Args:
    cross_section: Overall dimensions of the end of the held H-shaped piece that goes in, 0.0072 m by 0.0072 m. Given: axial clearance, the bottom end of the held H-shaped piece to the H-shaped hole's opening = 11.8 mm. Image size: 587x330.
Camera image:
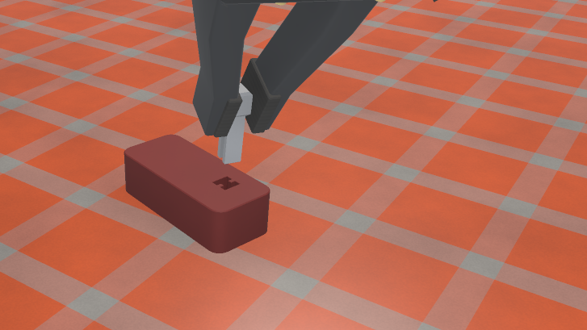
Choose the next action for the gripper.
Tilt the held H-shaped piece's tail end 2.8° left and 3.4° to the far side, pivoting on its bottom. Twist it 17.0° counterclockwise, as seen from its tail end. Move the held H-shaped piece 0.9 mm left and 0.9 mm to the far side. Then guide it straight in.

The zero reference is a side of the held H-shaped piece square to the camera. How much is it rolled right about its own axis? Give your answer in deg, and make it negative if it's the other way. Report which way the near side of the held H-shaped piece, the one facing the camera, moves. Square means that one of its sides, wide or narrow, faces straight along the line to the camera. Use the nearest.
26.7

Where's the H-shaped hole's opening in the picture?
(226, 182)

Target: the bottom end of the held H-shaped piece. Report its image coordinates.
(228, 158)

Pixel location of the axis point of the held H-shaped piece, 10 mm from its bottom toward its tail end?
(230, 137)

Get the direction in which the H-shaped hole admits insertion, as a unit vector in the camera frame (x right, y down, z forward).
[-0.01, 0.86, 0.50]

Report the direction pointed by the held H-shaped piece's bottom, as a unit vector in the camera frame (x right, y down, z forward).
[-0.05, 0.83, 0.56]

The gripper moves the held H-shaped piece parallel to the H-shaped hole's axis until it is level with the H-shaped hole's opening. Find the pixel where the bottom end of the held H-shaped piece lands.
(228, 184)
